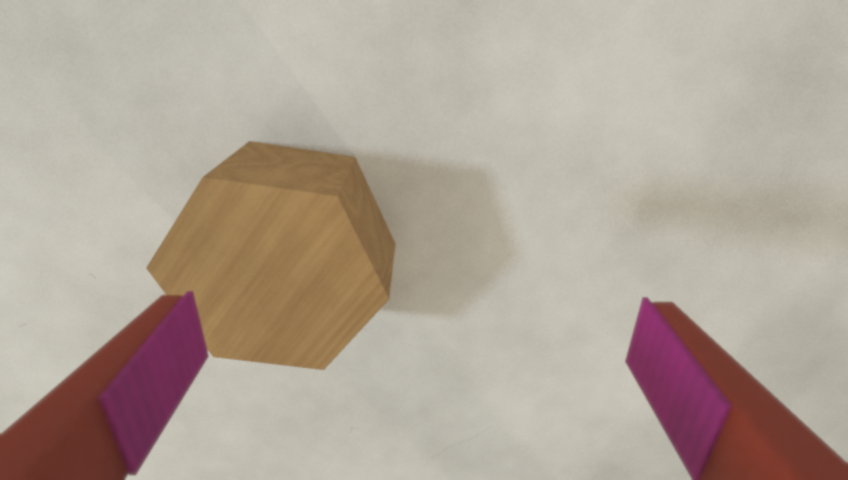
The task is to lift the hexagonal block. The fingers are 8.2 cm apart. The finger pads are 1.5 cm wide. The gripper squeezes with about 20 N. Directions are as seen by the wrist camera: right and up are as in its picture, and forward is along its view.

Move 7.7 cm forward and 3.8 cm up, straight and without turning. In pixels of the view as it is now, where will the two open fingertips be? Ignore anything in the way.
(304, 176) and (535, 180)

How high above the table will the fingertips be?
0.8 cm

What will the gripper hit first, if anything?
The hexagonal block

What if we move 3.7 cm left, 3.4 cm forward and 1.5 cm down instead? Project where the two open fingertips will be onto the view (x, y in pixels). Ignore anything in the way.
(123, 357) and (434, 361)

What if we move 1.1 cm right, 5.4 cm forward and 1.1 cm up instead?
(323, 256) and (589, 260)

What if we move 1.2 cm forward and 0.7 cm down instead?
(227, 345) and (608, 350)

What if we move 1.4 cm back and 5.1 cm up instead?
(160, 18) and (671, 28)
